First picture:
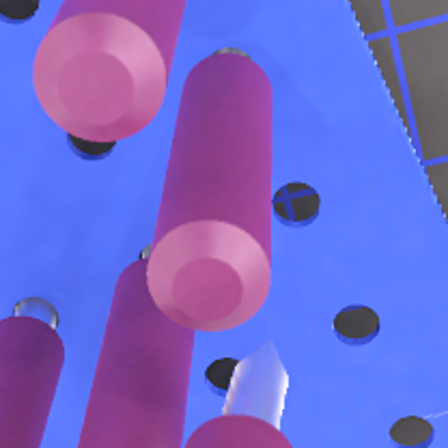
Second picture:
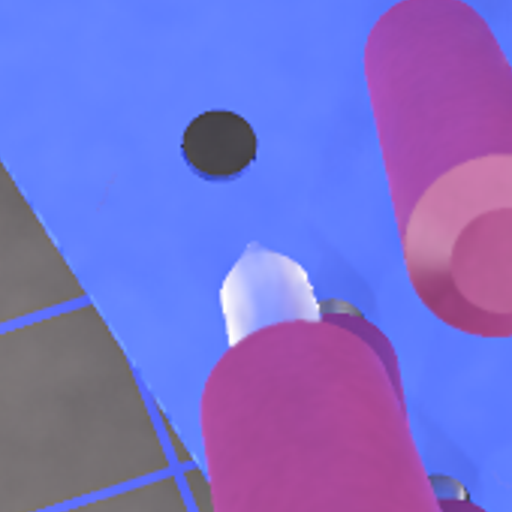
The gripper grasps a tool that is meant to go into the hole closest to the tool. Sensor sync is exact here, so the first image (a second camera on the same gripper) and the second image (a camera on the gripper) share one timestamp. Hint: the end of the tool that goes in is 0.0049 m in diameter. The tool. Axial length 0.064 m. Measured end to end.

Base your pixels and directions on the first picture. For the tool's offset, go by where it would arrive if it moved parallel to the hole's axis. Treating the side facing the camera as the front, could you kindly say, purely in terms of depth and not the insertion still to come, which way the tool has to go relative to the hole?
Toward the front

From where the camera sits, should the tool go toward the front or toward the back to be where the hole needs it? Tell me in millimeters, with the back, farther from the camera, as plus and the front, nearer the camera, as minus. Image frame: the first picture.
-1.5 mm

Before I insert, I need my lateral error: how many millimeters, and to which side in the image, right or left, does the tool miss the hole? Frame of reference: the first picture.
2.9 mm, left

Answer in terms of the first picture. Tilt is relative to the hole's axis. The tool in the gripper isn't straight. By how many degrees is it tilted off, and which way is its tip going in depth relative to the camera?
3°, tip away from the camera

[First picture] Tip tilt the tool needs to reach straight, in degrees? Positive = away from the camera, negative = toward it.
-3°

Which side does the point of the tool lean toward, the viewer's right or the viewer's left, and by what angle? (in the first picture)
The viewer's right, 6°
